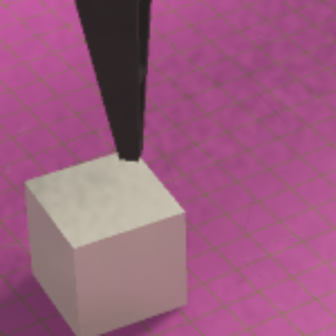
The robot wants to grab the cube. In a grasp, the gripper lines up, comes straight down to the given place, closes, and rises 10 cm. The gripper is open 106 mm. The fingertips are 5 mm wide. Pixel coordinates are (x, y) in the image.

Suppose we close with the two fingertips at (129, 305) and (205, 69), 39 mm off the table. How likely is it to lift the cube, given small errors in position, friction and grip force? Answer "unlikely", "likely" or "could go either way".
unlikely
